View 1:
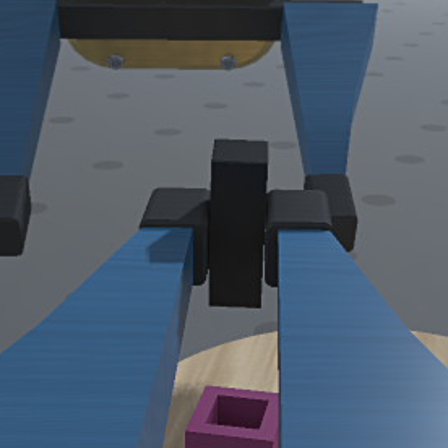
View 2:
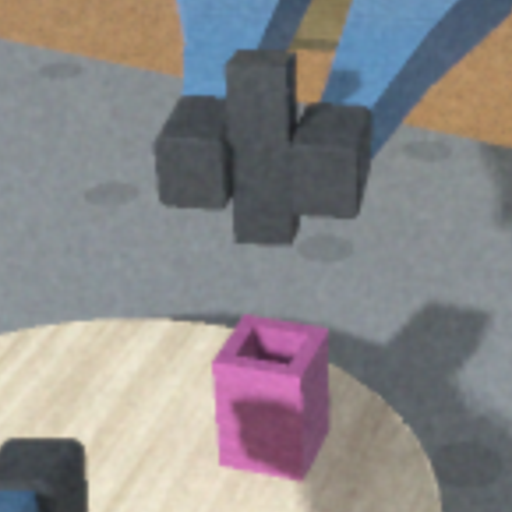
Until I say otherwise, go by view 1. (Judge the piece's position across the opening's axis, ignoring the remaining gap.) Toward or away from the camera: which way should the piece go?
Toward the camera

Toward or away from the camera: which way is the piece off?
Away from the camera

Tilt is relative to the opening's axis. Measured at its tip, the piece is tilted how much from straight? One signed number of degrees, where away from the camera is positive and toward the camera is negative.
+8°

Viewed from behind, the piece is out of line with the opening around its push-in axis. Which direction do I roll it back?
Clockwise

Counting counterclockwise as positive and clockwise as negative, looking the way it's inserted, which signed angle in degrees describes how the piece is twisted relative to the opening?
10°
